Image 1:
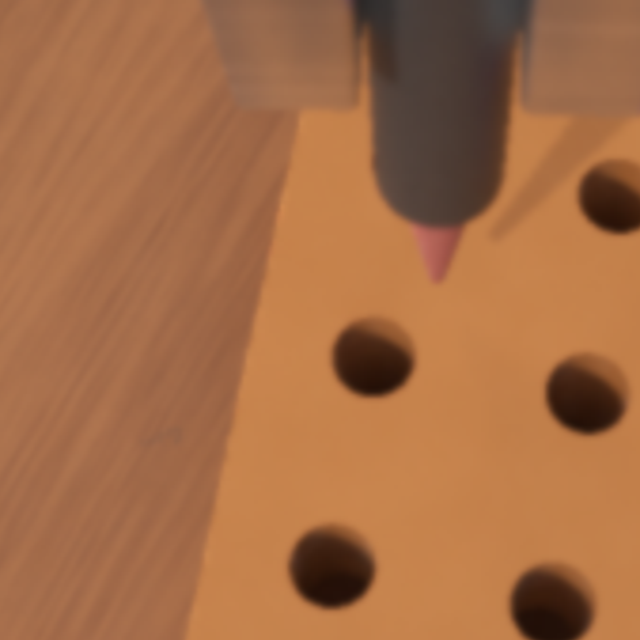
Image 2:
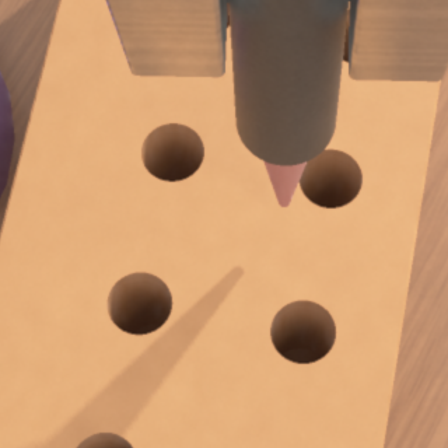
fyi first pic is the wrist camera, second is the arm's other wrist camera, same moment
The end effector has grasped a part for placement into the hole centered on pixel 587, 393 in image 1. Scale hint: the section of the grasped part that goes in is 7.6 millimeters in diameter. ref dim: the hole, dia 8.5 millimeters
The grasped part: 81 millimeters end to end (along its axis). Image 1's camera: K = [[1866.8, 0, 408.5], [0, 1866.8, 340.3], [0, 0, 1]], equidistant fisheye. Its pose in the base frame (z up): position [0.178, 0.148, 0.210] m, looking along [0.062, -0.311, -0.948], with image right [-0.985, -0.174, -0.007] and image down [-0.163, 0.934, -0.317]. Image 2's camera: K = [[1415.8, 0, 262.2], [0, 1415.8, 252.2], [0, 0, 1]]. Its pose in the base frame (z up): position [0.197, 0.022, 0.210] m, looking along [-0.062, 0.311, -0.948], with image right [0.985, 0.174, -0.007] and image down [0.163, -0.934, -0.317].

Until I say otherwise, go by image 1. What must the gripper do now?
Shift the part 16.2 mm to the right and 7.4 mm nearer to the camera. Then push it straight in.
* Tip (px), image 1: (437, 276)
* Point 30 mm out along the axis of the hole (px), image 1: (617, 289)
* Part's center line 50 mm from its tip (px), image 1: (442, 33)
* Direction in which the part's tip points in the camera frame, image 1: [0.01, 0.32, 0.95]
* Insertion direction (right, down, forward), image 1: [0.01, 0.32, 0.95]
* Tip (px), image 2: (284, 201)
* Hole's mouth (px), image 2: (172, 152)
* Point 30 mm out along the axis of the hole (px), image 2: (155, 51)
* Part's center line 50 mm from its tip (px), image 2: (288, 15)
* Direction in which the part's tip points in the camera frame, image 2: [0.01, 0.32, 0.95]
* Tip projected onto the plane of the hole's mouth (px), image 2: (283, 220)
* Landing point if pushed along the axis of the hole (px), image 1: (436, 300)
